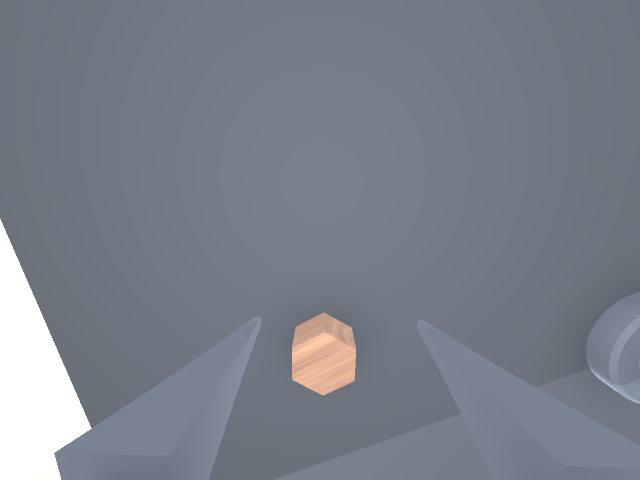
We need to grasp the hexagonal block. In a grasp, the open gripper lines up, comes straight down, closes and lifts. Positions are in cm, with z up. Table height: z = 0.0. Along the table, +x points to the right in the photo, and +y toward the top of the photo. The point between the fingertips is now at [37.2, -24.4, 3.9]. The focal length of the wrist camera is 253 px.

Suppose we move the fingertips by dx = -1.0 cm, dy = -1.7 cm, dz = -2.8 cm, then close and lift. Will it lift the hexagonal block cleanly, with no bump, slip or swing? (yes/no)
no

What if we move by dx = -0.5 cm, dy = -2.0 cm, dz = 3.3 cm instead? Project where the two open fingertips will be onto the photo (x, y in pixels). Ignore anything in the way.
[238, 389] and [427, 393]

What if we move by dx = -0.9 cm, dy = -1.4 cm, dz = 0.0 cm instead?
[248, 339] and [401, 343]

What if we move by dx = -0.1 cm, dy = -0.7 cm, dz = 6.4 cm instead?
[220, 426] and [474, 432]
